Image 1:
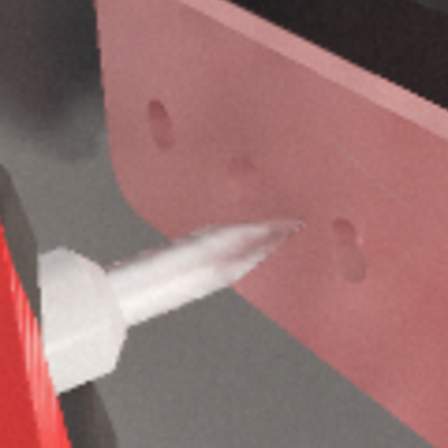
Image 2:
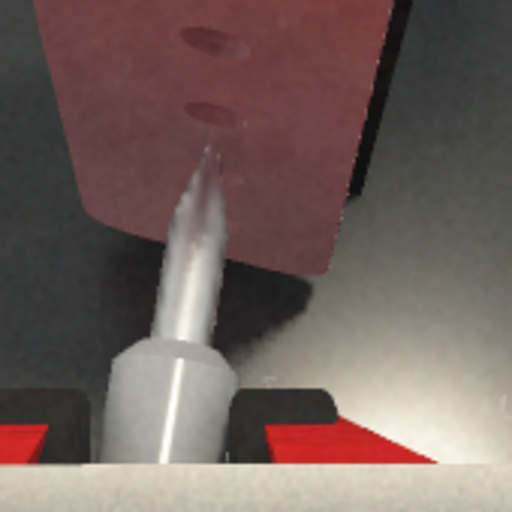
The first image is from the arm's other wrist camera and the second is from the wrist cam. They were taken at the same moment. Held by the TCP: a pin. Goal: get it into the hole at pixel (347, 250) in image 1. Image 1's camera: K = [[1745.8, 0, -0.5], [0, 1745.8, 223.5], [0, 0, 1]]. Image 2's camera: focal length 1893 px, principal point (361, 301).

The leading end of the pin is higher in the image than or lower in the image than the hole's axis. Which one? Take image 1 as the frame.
Higher

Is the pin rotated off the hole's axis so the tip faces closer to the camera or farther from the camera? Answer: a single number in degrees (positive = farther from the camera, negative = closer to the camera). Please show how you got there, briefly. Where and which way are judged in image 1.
Tip at (302, 221)
20 mm back along its center line: (96, 304)
If it were straight, that would be at (92, 281)
The difference has a component of 3.6 px farther from the camera
At about 4.02 px/mm, that's 3.6 / 4.02 = 0.9 mm
Its rear end leans asin(0.9 / 20) = 3° that way, so its tip points closer to the camera
Answer: -3

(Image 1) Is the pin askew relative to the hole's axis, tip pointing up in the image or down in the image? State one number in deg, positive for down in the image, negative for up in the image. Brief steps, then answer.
Tip at (302, 221)
20 mm back along its center line: (96, 304)
If it were straight, that would be at (92, 281)
The difference has a component of 23.3 px down in the image
At about 12.06 px/mm, that's 23.3 / 12.06 = 1.9 mm
Its rear end leans asin(1.9 / 20) = 5° that way, so its tip points up in the image
Answer: -5

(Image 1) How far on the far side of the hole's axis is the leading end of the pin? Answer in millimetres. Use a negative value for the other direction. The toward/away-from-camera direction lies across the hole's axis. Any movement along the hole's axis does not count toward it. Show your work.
Image 1: tip at (302, 221), hole at (347, 250)
Image 2: tip at (213, 141), hole at (215, 115)
Let g be the gap along the axis, d the offset away from image 1's camera, and s the offset downward in image 1
s ≈ -3.5 mm
In image 1 it looks 2.9 mm out along the axis: 0.89 g + 0.46 d + 0.01 s = 2.9
In image 2 it looks 0.4 mm across the axis (right is positive): 0.56 d + 0.83 s = 0.4
Solving: g = 0.2 mm, d = 5.9 mm
Answer: 5.9
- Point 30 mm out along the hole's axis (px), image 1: (14, 349)
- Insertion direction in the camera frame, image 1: [0.92, -0.25, 0.29]
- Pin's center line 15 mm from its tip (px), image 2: (187, 302)
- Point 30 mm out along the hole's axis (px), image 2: (122, 449)
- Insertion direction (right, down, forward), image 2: [0.24, -0.94, 0.24]
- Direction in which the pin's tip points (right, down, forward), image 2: [0.13, -0.96, 0.24]
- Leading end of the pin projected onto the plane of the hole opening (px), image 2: (213, 139)
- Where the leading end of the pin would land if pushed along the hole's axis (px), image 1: (304, 220)
